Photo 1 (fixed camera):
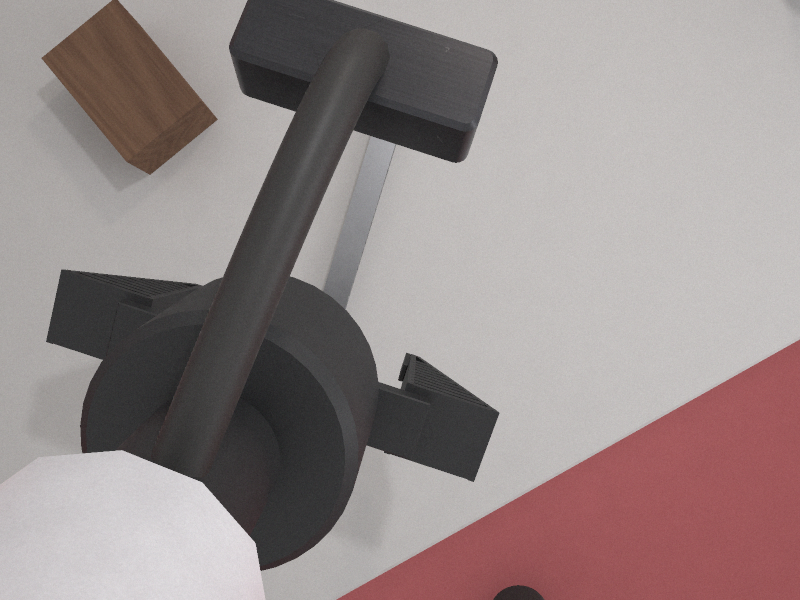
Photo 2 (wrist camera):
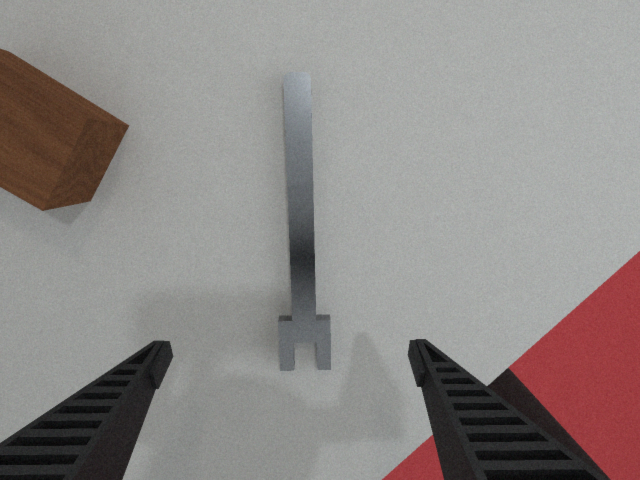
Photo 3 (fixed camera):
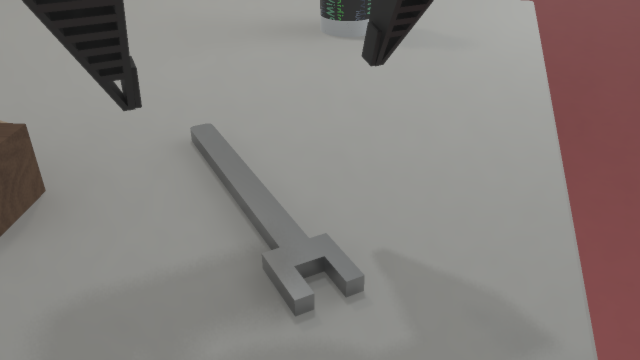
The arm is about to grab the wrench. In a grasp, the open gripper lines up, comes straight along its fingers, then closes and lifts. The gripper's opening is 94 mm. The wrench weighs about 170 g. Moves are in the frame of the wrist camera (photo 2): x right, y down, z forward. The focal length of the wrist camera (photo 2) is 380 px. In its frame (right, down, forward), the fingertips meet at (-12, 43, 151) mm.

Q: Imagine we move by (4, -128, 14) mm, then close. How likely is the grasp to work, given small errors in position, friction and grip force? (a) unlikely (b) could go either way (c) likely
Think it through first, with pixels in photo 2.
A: Open fingertips: (193, 42) and (410, 43)
Their height above the table: 35 mm
Way in: clear.
Between the pads: nothing. They close 98 mm to the side of it.
Answer: a

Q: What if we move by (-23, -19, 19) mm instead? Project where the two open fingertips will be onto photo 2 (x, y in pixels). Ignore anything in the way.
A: (138, 294) and (348, 293)

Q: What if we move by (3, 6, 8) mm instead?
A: (185, 357) and (410, 356)
